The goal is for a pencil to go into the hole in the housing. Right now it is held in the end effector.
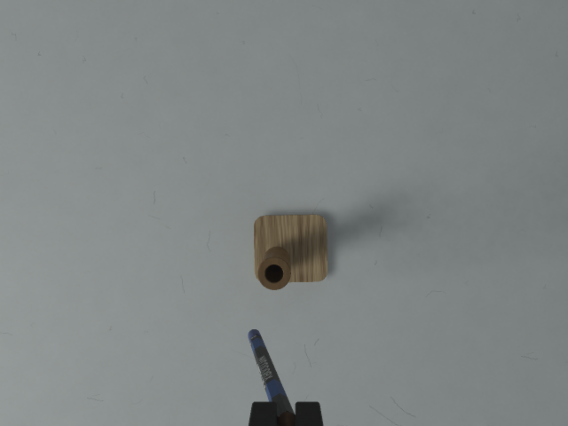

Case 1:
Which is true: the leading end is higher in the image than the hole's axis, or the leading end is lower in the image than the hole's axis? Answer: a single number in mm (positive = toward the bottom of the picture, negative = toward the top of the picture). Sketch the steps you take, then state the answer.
Leading end at (253, 334), hole at (274, 273)
Gap along the axis ≈ 3.3 mm
Pushed straight in, it lands at (254, 333)
Its miss has a component of 59.3 px toward the bottom of the picture
Scale that way ≈ 1.6 px/mm
Offset = 59.3 / 1.6 = 37.1 mm
=> 37.1
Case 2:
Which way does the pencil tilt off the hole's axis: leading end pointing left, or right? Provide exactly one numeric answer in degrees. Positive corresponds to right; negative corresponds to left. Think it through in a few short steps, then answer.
Leading end at (253, 334)
50 mm back along its center line: (266, 368)
If it were straight, that would be at (245, 368)
The difference has a component of 21.1 px right
At about 2.06 px/mm, that's 21.1 / 2.06 = 10.2 mm
Its tail end leans asin(10.2 / 50) = 12° that way, so its leading end points left
=> -12
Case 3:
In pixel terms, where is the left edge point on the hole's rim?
(265, 273)
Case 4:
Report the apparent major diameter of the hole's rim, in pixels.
18 px
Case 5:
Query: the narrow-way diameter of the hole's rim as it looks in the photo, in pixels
18 px
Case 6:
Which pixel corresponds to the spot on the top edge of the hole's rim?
(274, 264)
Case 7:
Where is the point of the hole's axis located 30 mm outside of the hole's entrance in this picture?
(272, 283)
